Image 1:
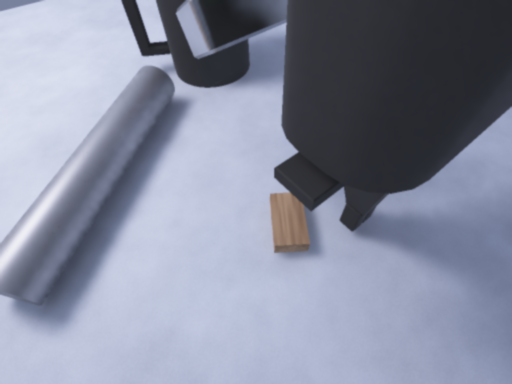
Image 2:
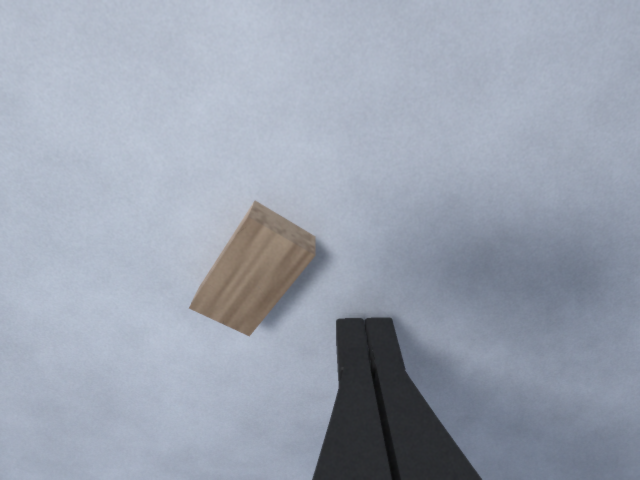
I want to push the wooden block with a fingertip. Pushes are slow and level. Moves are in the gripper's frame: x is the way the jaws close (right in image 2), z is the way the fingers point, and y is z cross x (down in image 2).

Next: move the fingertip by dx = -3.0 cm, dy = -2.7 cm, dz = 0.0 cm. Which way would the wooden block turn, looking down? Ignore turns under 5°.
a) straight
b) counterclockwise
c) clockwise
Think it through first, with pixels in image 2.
The push goes from (363, 329) to (268, 266).
In image 2, it goes mostly left.
The center of mass is at (252, 272).
The push's line passes above the center of mass.
Pushing left, above the center of mass, turns it counterclockwise.
Answer: b

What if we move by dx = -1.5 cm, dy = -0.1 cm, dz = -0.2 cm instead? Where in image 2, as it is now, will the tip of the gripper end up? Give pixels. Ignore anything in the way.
(320, 333)

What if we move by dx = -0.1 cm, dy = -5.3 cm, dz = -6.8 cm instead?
(461, 455)

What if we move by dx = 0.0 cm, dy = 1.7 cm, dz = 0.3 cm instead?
(360, 357)
